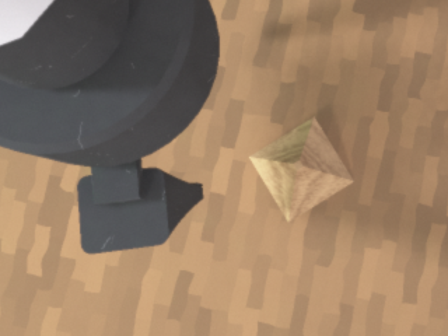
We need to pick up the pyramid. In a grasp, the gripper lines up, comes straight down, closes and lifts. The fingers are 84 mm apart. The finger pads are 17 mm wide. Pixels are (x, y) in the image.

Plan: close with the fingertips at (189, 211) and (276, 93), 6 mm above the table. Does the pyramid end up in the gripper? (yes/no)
no
